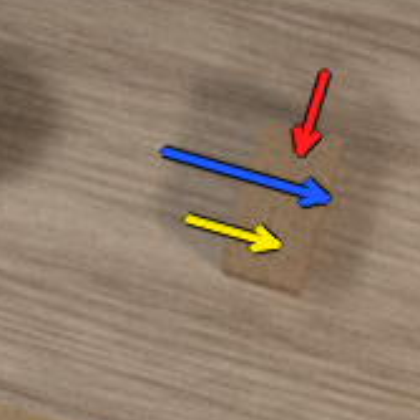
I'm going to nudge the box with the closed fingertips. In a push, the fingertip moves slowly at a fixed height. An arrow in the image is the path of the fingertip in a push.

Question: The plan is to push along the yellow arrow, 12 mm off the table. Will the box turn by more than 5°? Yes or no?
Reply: Yes

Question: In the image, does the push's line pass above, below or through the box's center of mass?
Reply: Below it

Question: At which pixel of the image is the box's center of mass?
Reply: (282, 209)
